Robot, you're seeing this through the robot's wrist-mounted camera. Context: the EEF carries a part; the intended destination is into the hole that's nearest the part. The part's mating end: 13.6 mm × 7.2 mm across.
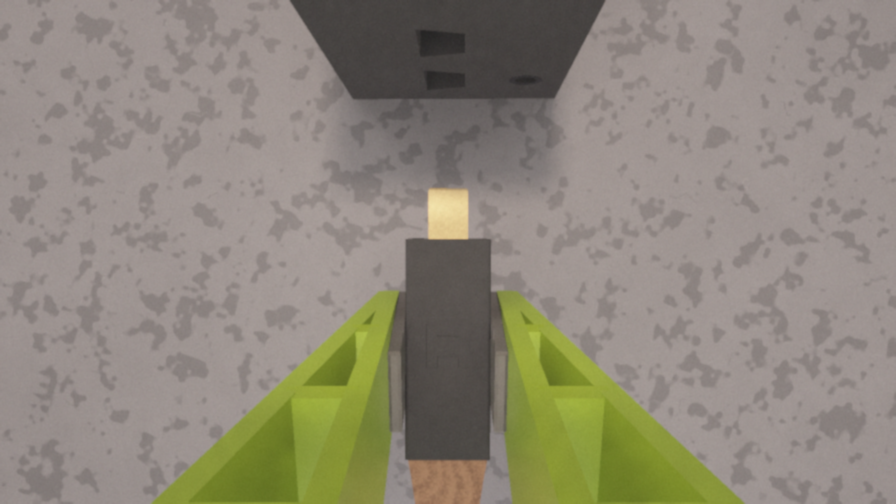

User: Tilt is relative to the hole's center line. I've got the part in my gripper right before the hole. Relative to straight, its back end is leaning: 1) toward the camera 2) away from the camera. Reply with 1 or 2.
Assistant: 2
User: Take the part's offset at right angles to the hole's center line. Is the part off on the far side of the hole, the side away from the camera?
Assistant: Yes
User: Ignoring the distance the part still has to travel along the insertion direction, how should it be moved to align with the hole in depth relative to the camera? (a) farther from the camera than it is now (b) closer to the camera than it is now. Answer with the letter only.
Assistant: b
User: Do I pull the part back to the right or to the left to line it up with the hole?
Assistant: left
